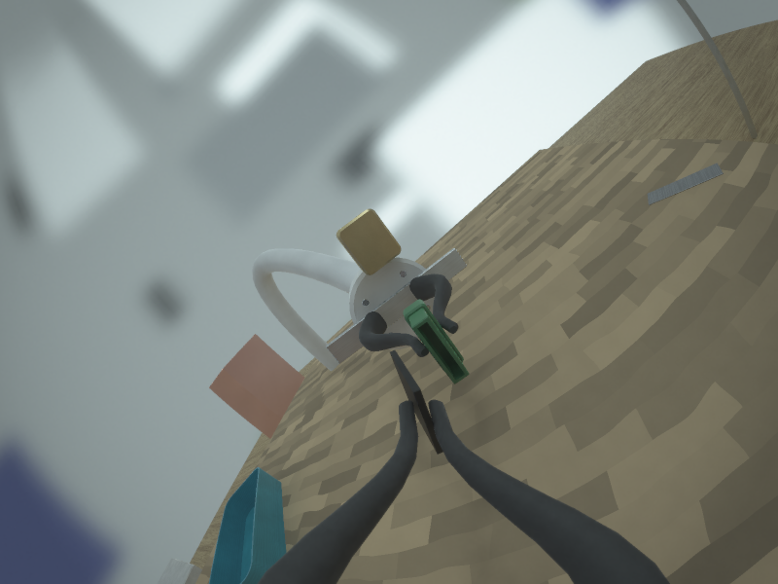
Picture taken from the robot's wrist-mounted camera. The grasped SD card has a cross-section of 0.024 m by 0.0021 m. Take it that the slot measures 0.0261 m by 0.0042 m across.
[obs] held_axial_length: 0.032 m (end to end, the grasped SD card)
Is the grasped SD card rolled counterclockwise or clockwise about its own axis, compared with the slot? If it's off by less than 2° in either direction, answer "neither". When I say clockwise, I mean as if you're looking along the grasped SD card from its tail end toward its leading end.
Clockwise
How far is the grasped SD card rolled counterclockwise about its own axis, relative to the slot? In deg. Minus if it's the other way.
-16
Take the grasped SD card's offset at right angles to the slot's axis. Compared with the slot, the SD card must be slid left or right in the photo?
Right
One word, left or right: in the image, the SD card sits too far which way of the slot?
left
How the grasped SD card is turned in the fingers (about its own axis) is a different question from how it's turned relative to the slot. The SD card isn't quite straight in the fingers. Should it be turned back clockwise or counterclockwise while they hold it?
It should be turned back clockwise, 20 degrees.
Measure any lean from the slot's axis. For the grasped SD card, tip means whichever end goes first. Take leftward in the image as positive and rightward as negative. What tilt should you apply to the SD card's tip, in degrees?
-9°
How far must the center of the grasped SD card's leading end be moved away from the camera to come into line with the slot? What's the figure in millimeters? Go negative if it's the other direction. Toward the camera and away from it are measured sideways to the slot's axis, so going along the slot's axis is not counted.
-4.8
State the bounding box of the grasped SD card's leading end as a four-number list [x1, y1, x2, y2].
[389, 349, 415, 405]
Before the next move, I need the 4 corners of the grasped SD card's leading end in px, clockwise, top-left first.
(389, 351), (394, 349), (415, 402), (410, 405)
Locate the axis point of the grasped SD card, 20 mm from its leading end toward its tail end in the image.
(417, 404)
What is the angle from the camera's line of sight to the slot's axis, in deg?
24
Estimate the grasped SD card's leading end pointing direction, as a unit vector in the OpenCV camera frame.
[-0.19, -0.14, 0.97]
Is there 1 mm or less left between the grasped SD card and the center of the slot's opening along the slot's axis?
Yes
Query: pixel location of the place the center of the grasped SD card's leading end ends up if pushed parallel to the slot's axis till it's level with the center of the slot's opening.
(402, 377)
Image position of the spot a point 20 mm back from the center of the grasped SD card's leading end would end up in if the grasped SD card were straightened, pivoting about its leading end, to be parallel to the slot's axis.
(407, 406)
